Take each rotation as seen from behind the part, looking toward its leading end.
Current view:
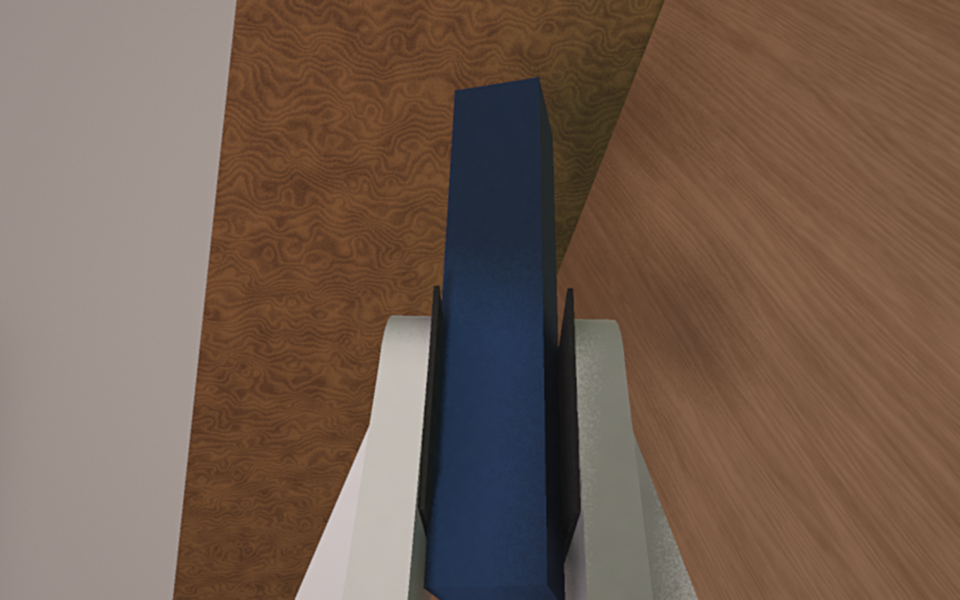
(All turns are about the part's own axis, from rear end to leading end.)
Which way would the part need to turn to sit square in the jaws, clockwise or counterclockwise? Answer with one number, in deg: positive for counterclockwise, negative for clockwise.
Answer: -13
